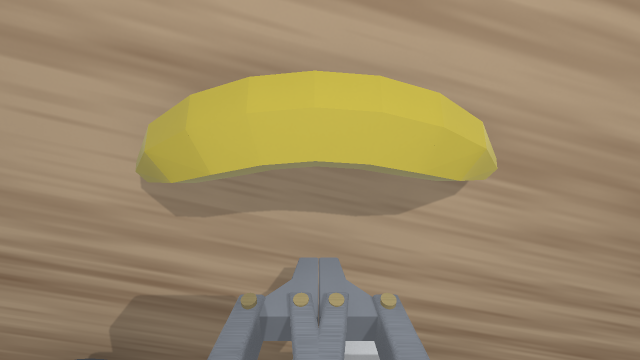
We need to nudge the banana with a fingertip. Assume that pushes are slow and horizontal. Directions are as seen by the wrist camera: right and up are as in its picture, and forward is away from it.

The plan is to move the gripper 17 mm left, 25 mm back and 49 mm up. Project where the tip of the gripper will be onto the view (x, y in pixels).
[258, 120]

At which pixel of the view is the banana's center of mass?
[315, 135]

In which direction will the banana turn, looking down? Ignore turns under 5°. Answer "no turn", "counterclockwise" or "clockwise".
clockwise

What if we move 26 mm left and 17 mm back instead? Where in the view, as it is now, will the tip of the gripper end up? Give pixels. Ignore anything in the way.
[232, 286]
